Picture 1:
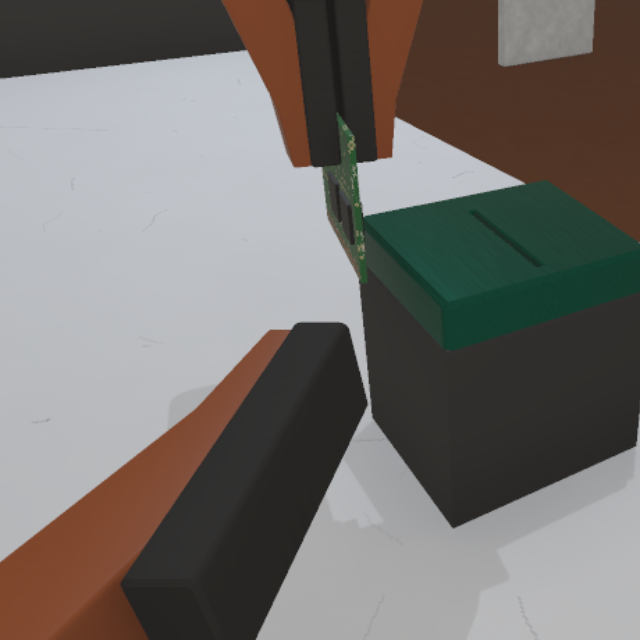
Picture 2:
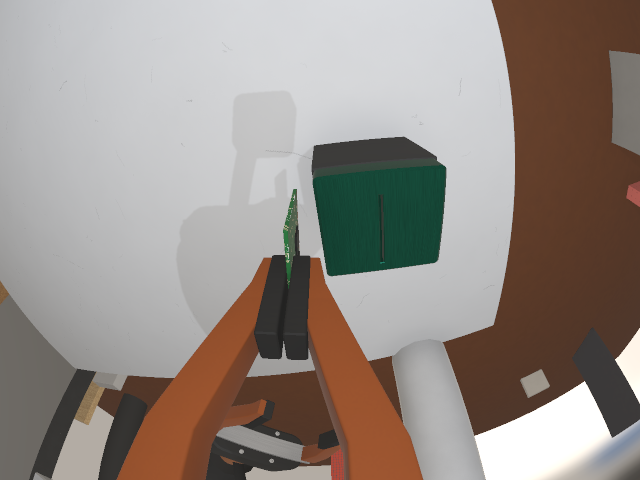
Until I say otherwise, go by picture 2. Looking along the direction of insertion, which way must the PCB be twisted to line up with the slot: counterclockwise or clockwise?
counterclockwise
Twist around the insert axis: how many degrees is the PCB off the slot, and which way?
8°, clockwise
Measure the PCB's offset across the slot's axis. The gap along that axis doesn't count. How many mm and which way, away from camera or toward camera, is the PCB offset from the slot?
10.8 mm toward the camera.
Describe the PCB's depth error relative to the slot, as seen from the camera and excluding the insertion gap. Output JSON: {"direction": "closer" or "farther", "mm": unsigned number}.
{"direction": "closer", "mm": 10.8}
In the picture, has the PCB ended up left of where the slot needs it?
Yes
